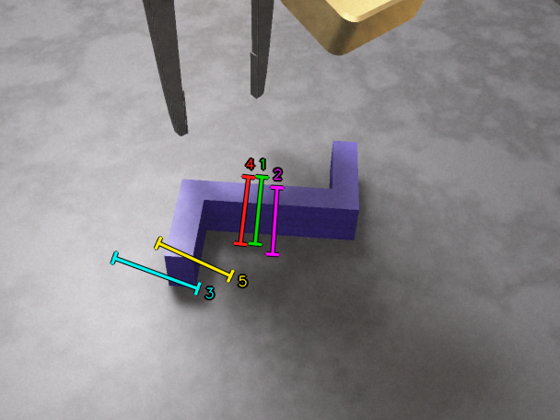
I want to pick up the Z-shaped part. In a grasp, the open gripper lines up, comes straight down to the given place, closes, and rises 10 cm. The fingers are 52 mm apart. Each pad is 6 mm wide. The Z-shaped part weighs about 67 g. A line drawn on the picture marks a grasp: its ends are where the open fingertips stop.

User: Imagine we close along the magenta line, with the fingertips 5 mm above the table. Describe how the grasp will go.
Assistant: It's held firmly, and lifts cleanly.
